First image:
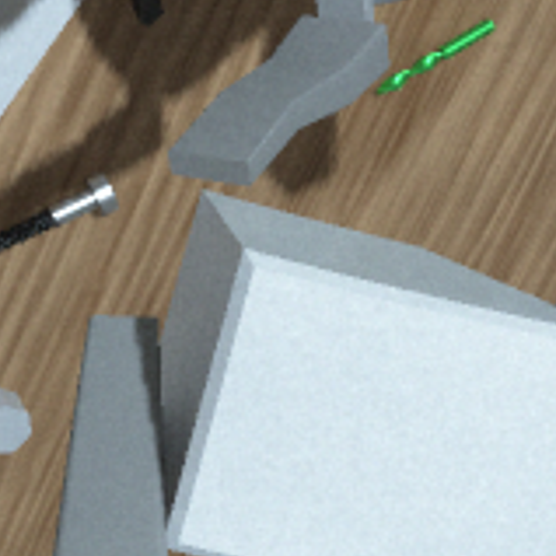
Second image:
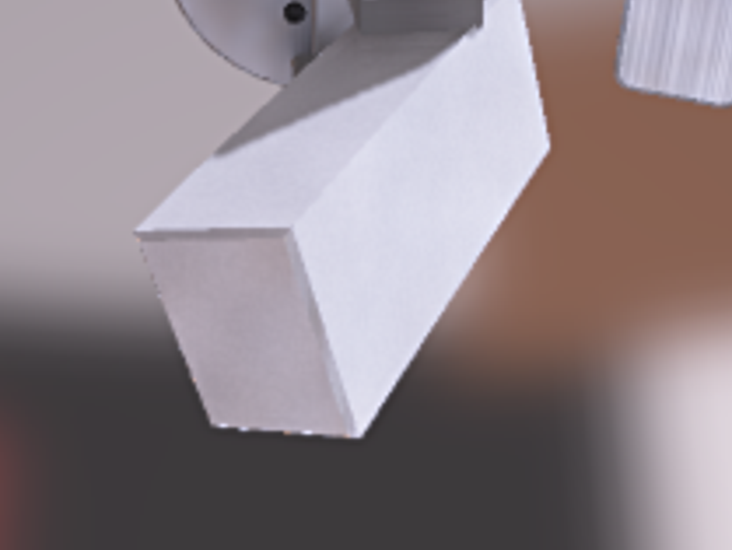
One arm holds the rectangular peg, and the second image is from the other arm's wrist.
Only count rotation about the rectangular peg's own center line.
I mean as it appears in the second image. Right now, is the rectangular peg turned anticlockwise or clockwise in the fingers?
Anticlockwise

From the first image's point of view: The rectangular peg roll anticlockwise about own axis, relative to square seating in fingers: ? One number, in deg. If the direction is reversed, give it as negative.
-16
